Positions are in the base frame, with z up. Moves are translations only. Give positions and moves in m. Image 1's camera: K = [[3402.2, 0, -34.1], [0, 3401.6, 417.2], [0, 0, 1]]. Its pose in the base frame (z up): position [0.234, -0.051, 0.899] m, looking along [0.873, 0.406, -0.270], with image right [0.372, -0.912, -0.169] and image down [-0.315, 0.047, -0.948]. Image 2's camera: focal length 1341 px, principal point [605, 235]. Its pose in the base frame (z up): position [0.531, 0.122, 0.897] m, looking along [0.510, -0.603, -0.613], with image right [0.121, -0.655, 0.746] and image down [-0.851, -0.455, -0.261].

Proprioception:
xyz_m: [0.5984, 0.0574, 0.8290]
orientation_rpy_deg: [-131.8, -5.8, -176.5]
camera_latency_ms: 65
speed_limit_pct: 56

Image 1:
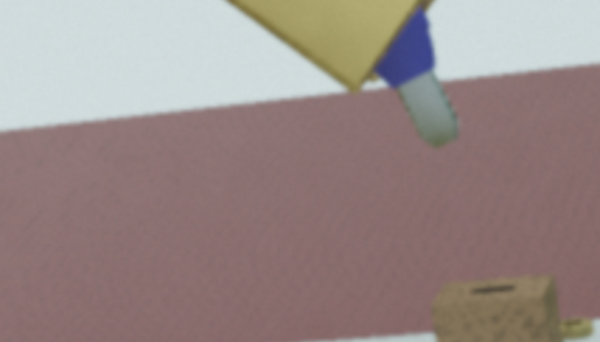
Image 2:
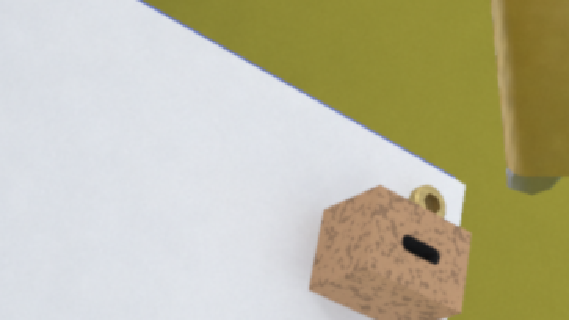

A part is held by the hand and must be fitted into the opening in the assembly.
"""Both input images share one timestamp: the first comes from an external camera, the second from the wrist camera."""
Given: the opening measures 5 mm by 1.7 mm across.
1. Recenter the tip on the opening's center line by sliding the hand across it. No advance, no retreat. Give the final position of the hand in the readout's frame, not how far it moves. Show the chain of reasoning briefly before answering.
Now at [0.5984, 0.0574, 0.8290]
Move by [0.0001, -0.0030, 0.0000]
x: 0.5984 + 0.0001 = 0.5985
y: 0.0574 - 0.0030 = 0.0544
z: 0.8290 + 0.0000 = 0.8290
=> [0.5985, 0.0544, 0.8290]
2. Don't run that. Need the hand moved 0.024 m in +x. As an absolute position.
[0.6224, 0.0574, 0.8290]
